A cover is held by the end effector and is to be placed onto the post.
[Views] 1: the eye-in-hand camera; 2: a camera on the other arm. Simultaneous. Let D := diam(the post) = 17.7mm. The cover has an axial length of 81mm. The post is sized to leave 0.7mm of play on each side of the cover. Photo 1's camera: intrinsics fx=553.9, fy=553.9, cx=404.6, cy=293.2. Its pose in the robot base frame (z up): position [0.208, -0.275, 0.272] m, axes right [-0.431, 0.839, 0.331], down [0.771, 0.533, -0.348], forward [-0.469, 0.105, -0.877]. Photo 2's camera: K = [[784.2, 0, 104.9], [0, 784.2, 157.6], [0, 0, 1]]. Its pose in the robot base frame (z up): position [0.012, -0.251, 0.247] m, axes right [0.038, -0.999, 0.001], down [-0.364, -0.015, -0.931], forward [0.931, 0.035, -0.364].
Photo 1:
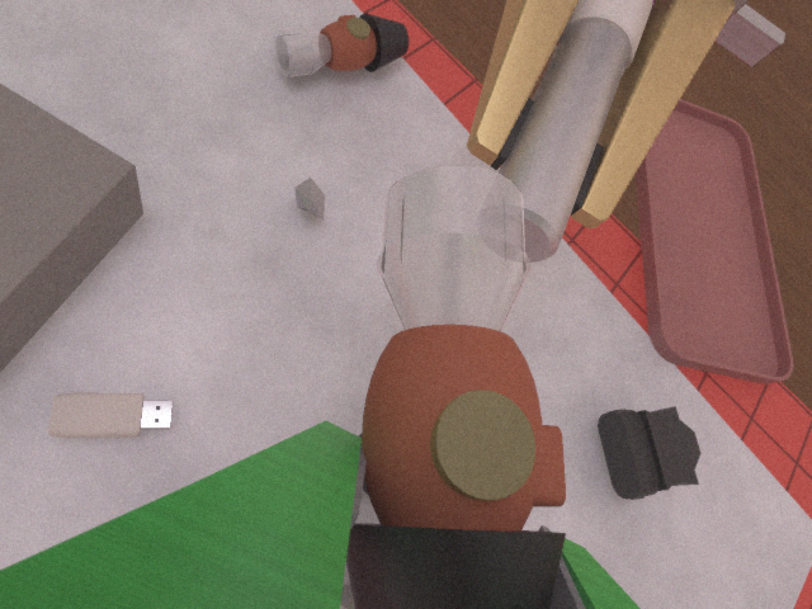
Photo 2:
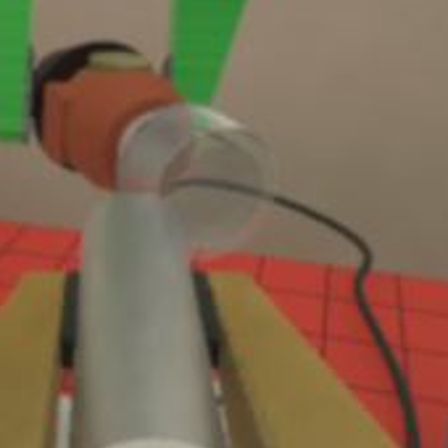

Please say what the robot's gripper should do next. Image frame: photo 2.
Swing the cover's back end 22° to the right and 6° further from the camera, pivoting on its leading end. Shift the cover 16 mm to the left and 2 mm further from the camera. Then guide it straight on.
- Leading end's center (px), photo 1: (453, 204)
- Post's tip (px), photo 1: (514, 239)
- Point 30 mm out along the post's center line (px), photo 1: (461, 364)
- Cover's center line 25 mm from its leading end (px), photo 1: (452, 330)
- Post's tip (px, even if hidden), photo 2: (132, 236)
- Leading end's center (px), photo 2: (216, 195)
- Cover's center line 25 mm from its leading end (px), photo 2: (155, 150)
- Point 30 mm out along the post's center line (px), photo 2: (127, 174)
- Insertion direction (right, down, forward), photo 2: [0.00, 0.35, -0.94]
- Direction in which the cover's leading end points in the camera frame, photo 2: [0.39, 0.33, -0.86]
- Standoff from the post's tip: 5 mm
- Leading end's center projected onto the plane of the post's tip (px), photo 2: (220, 206)
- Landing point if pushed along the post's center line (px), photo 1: (462, 185)

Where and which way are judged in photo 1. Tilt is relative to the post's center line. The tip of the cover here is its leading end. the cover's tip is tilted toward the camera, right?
yes

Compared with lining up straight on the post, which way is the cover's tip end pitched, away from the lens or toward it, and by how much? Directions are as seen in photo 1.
Toward the lens, 5°

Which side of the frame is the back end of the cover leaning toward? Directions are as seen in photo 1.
Right

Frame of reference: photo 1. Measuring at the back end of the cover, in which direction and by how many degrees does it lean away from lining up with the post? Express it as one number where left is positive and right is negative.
-22°
